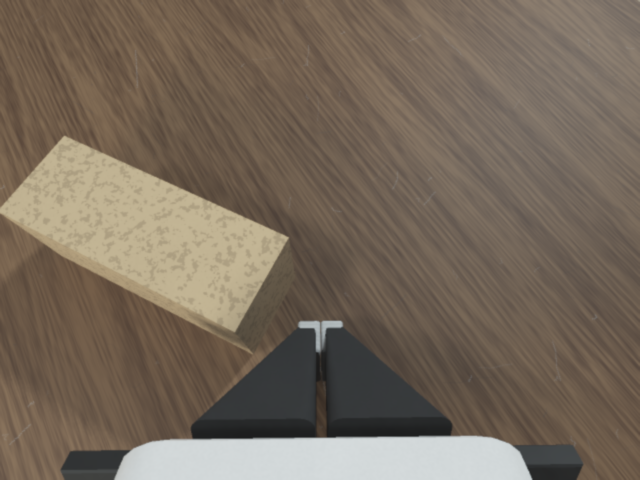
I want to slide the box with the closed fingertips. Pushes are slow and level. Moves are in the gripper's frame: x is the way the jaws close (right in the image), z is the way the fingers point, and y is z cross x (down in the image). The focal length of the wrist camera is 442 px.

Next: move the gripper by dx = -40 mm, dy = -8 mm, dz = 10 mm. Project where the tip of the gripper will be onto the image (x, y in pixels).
(212, 303)

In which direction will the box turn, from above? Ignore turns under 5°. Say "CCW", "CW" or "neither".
CW

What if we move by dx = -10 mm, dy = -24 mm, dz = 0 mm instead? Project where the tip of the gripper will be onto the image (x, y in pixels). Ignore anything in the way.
(291, 280)

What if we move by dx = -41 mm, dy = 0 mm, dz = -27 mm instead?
(188, 397)
